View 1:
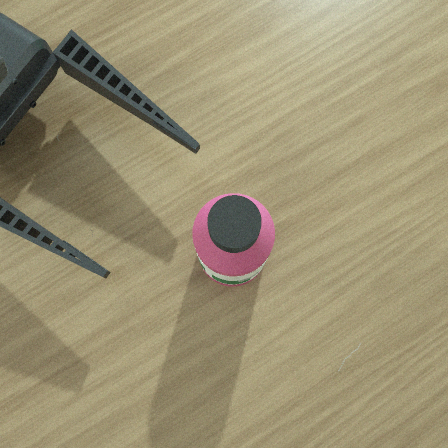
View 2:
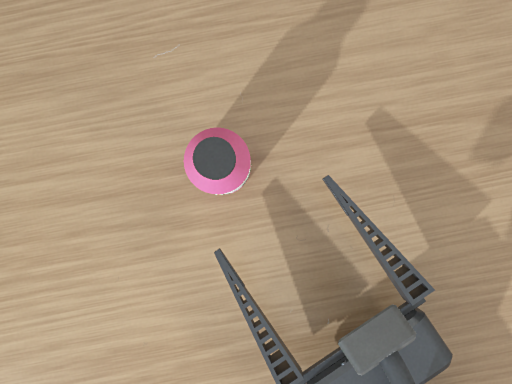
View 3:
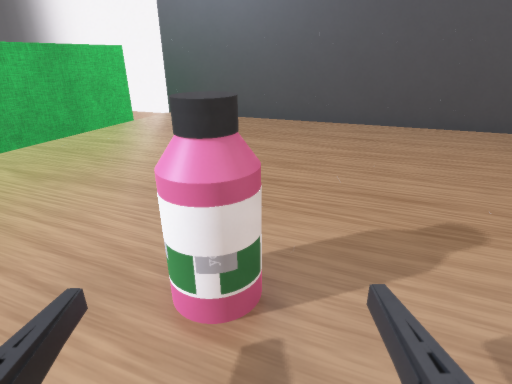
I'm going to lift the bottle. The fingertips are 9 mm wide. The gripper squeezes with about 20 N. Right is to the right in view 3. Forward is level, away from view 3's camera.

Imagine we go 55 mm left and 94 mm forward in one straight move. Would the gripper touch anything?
Yes
